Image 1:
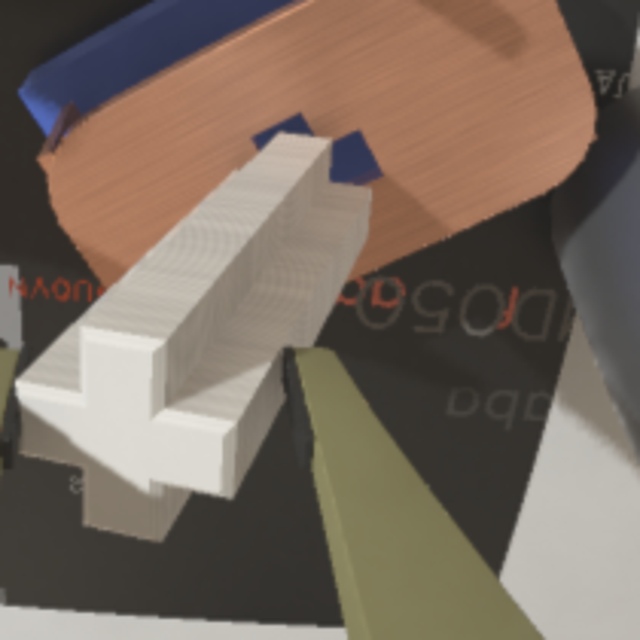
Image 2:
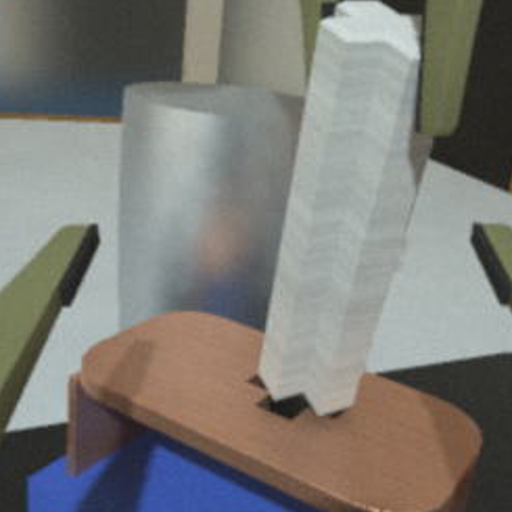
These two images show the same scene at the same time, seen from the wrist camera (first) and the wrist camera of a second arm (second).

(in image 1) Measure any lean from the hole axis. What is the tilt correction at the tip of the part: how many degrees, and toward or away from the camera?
9.3° toward the camera

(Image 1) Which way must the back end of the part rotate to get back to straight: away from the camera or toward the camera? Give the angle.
Away from the camera, 9.3°

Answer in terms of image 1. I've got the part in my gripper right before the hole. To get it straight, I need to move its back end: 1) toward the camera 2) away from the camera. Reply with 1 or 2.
2

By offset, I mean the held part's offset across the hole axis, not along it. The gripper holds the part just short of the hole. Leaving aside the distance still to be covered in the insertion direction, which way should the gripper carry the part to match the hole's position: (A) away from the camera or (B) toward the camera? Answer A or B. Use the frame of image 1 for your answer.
B

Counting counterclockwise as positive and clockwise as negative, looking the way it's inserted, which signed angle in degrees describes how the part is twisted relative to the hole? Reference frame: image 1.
-30.5°

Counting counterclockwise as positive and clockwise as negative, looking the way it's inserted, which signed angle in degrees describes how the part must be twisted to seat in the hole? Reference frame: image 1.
30.5°

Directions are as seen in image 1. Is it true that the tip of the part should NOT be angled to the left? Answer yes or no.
no

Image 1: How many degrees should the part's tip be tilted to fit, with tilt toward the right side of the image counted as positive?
-14.1°

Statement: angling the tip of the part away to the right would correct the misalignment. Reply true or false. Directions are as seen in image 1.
false

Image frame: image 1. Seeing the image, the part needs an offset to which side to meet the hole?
The right

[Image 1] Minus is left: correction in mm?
1.6 mm

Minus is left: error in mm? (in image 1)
-1.6 mm
